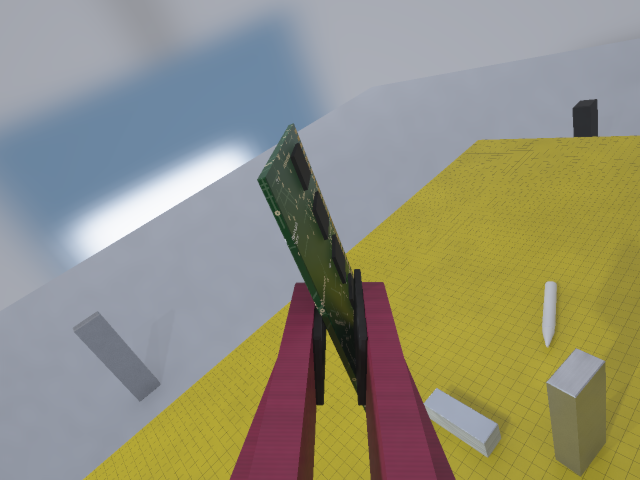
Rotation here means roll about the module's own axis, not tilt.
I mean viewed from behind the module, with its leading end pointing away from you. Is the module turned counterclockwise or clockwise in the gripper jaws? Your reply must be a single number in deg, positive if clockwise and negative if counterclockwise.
-19

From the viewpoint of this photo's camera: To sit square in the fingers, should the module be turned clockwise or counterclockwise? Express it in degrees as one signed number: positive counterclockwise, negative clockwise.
-19
